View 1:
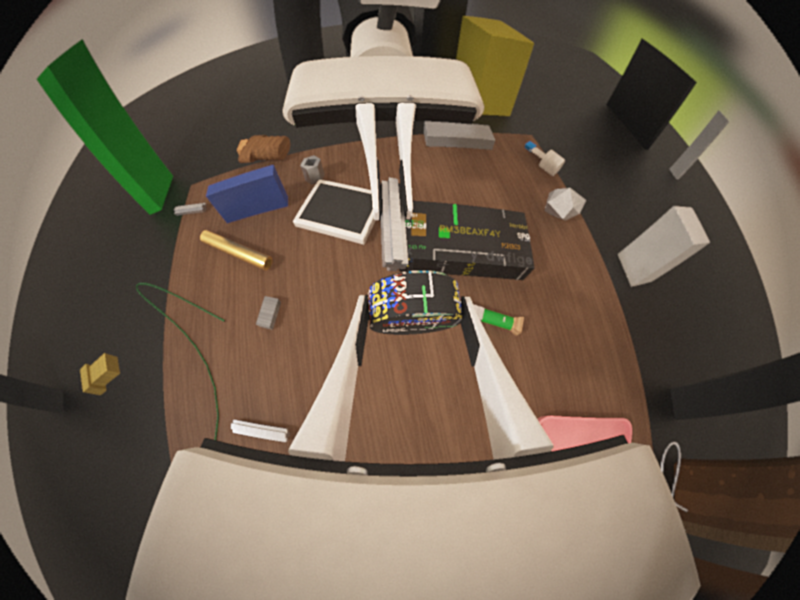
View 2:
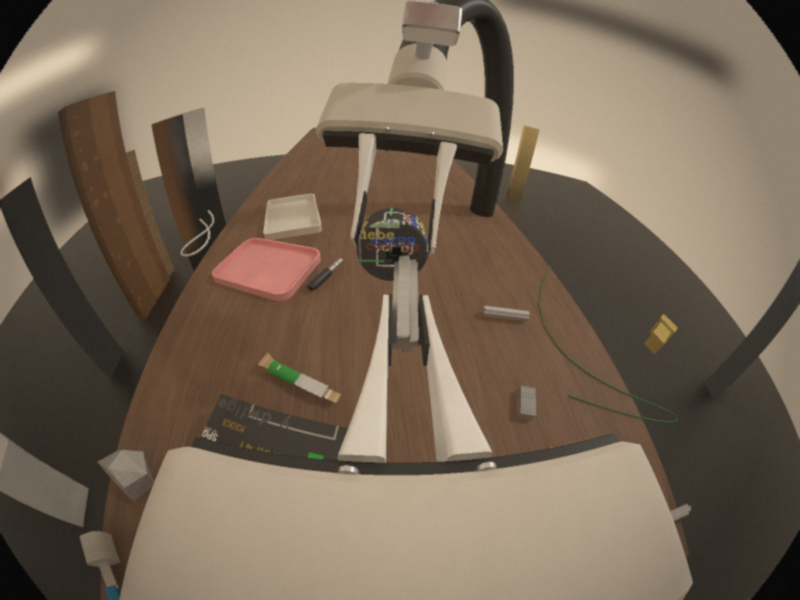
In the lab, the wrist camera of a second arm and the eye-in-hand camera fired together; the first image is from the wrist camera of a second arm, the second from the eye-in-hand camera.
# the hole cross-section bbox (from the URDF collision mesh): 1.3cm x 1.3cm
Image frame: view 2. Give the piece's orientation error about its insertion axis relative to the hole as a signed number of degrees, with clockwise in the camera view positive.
-13°
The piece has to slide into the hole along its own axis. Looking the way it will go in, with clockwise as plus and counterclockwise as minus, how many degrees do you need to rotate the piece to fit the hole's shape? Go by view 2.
+13°
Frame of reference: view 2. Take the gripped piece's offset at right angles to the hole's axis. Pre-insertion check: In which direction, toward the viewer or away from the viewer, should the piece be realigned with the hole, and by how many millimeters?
Away from the viewer, 2.3 mm
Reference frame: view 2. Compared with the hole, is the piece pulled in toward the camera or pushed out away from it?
Pulled in
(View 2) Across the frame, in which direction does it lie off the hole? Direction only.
right
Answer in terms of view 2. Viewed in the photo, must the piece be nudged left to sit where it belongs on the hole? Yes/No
Yes
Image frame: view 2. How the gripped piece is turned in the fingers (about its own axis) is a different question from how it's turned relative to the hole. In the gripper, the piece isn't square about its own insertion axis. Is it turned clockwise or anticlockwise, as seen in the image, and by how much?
anticlockwise, 13°
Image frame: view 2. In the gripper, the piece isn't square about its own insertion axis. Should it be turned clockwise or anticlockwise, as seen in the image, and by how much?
clockwise, 13°
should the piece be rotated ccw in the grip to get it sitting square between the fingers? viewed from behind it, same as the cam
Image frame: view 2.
no
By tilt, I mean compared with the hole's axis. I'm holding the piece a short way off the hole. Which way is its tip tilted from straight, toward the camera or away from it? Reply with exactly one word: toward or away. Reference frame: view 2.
toward
